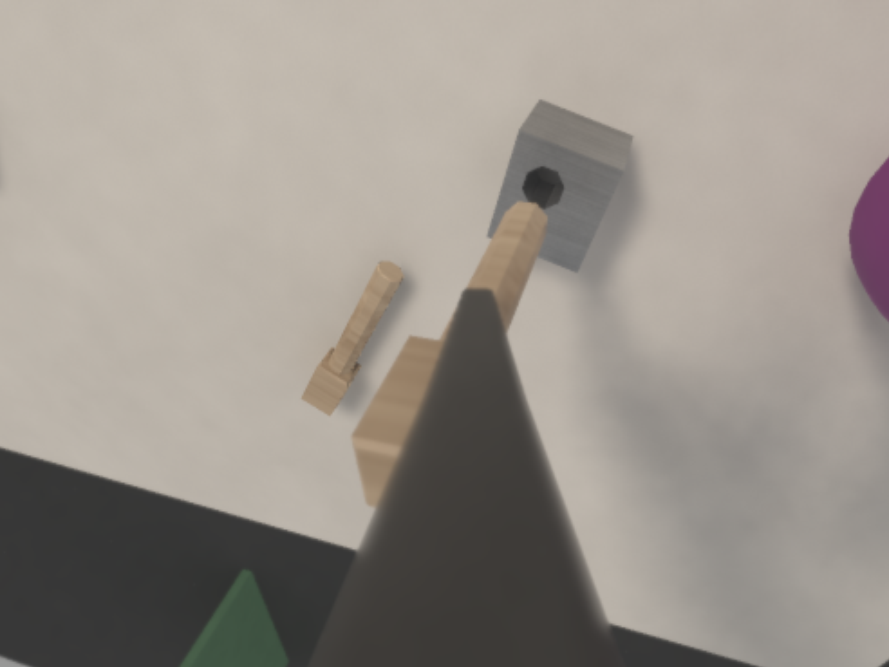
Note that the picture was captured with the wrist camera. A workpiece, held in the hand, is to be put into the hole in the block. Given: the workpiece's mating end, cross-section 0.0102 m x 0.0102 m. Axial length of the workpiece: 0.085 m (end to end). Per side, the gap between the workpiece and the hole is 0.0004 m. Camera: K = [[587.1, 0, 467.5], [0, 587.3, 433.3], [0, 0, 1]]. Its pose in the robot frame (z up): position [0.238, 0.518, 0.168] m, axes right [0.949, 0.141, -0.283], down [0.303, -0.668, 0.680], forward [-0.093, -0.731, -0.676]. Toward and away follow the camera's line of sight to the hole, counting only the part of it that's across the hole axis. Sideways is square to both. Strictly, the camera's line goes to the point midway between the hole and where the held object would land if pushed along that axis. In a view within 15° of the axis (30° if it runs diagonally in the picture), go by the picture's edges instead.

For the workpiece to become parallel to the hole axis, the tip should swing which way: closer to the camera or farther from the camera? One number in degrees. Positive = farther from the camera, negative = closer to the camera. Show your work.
Tip at [526, 222]
30 mm back along its center line: [496, 288]
If it were straight, that would be at [495, 285]
The difference has a component of 1.8 px farther from the camera
At about 4.16 px/mm, that's 1.8 / 4.16 = 0.4 mm
Its back end leans asin(0.4 / 30) = 1° that way, so its tip points closer to the camera
Answer: +1
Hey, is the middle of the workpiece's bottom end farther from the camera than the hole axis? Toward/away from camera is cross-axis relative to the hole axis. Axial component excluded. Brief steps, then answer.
Tip at [526, 222], hole at [543, 188]
Gap along the axis ≈ 25.7 mm
Pushed straight in, it lands at [547, 180]
Its miss has a component of 8.6 px closer to the camera
Scale that way ≈ 3.68 px/mm
Offset = 8.6 / 3.68 = 2.3 mm
Answer: No
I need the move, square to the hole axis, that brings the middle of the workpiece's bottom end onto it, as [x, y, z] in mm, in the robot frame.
[-0.6, -2.3, 0.0]
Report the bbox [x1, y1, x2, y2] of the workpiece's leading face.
[507, 203, 545, 240]
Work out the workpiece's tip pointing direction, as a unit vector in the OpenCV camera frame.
[0.27, -0.70, 0.66]
